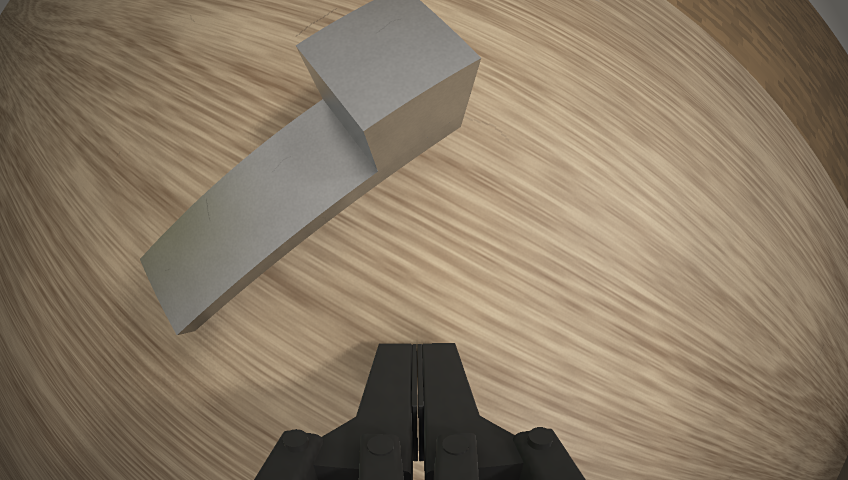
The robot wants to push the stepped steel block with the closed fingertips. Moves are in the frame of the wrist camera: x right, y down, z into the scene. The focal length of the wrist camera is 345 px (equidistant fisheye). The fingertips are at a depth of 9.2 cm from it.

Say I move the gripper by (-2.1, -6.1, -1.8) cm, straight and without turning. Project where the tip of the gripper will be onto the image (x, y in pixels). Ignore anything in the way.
(321, 134)

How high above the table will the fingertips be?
2.9 cm

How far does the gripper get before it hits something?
About 5.4 cm
